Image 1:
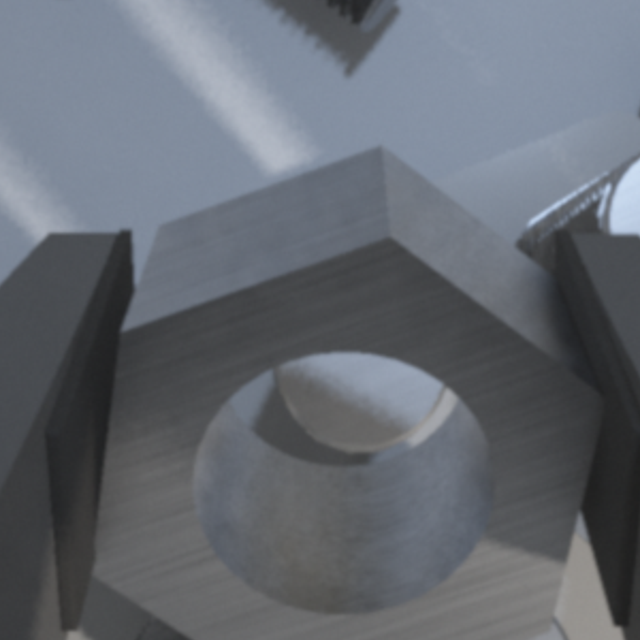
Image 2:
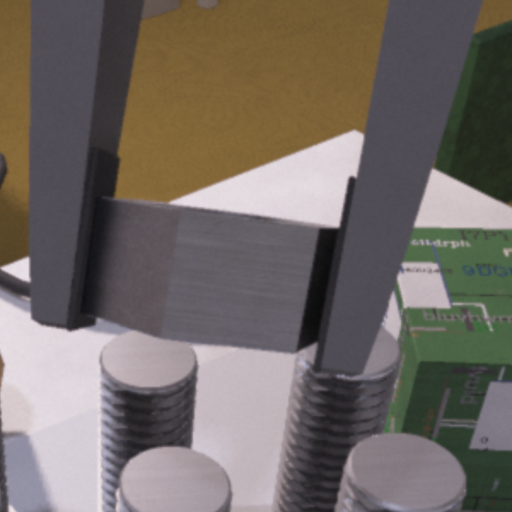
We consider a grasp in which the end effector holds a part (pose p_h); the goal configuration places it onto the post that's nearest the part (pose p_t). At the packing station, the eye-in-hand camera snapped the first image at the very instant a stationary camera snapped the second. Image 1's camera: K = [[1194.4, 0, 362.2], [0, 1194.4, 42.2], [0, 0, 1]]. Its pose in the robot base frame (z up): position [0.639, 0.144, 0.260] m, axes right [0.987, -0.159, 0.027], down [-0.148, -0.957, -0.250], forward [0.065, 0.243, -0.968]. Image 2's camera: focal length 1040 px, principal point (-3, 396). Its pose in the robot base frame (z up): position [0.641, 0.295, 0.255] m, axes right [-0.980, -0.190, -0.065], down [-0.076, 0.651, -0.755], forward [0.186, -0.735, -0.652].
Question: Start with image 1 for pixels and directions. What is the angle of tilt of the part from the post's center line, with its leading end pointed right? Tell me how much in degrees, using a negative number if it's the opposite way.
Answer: 0
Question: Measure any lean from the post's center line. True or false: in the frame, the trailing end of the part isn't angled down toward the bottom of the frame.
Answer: False
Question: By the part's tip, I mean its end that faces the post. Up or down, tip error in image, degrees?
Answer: Up 30°
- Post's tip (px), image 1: (363, 357)
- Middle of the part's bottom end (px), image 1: (343, 357)
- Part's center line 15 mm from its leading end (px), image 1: (344, 448)
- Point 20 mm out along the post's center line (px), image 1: (367, 358)
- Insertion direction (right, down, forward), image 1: [-0.03, 0.25, 0.97]
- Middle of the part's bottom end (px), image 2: (201, 327)
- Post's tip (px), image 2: (174, 483)
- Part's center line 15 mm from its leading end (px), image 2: (215, 243)
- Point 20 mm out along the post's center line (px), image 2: (179, 410)
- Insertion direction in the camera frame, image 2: [0.06, 0.76, 0.65]
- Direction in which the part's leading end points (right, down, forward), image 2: [-0.12, 0.97, 0.22]
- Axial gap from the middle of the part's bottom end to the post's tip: 41 mm
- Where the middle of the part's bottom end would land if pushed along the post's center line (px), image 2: (188, 486)
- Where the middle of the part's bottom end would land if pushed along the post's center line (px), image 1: (340, 355)
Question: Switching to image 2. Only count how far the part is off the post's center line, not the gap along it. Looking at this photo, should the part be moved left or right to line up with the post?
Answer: It should be moved left.
